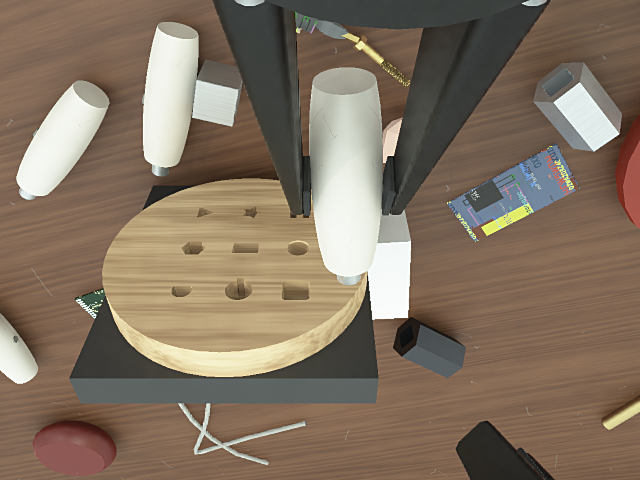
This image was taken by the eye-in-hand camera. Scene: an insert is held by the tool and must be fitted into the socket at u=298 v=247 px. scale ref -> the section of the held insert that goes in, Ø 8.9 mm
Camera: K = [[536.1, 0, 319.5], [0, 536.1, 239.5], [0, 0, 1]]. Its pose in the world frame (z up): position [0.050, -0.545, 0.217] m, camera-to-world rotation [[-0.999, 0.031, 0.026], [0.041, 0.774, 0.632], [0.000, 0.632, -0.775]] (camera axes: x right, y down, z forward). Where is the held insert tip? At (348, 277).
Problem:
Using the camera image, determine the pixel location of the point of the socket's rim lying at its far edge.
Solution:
(298, 241)
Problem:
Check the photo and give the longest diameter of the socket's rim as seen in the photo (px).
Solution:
21
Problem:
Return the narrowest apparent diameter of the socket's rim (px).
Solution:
14
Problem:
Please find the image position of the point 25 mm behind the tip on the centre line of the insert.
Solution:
(347, 224)
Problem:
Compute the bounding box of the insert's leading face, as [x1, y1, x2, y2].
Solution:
[337, 269, 360, 285]
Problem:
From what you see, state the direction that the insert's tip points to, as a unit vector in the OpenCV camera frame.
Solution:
[0.05, 0.76, 0.65]
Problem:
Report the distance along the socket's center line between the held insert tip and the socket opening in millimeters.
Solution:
17.4 mm
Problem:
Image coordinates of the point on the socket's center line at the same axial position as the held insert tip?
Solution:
(296, 216)
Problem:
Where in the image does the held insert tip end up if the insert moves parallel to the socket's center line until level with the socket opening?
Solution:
(347, 309)
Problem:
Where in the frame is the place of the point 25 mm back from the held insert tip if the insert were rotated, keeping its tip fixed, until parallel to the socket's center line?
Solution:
(351, 223)
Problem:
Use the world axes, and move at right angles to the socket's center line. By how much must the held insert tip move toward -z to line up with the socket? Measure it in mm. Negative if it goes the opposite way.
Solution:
37.5
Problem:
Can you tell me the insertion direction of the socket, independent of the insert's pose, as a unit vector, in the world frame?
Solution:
[0.04, 1.00, 0.00]
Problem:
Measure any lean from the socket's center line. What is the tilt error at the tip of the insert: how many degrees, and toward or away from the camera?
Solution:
2° away from the camera
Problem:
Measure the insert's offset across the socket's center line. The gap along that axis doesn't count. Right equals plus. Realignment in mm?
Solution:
-20.5 mm
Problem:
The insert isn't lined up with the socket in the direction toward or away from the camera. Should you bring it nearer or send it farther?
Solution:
Farther
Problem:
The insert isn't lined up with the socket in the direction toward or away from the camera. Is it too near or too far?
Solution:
Too near
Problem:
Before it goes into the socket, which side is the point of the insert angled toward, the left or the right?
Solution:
It's angled toward the right.
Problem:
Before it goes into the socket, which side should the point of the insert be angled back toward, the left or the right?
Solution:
It should be angled back toward the left.
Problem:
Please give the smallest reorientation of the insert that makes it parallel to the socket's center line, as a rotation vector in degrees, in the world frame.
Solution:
[2, 0, -3]
